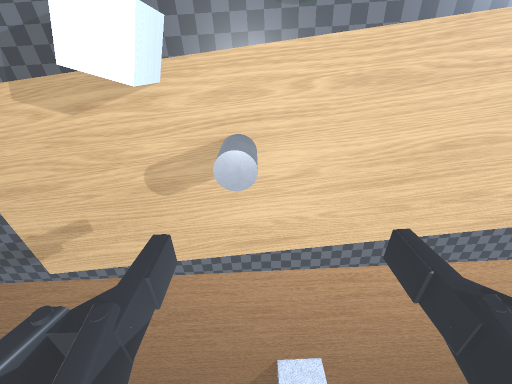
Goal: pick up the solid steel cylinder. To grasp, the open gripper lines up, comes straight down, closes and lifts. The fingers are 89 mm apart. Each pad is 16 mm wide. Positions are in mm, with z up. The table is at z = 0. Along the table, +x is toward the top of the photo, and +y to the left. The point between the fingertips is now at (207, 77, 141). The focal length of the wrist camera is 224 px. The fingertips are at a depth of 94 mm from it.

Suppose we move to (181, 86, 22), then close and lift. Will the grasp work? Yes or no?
No

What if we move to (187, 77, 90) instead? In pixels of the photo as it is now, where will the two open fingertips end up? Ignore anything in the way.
(203, 215) and (337, 212)

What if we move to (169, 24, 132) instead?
(290, 288) and (455, 284)

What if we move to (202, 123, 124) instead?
(92, 230) and (272, 226)

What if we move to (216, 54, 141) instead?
(226, 229) and (450, 224)
